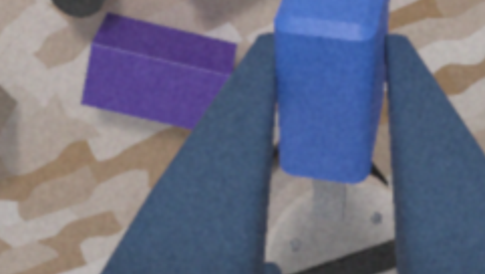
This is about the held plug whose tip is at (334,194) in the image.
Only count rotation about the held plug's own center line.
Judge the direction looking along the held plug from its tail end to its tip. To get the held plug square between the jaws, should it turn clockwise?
no
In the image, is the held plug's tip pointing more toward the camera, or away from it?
away
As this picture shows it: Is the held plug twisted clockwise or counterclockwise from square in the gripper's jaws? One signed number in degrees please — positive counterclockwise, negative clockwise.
-10
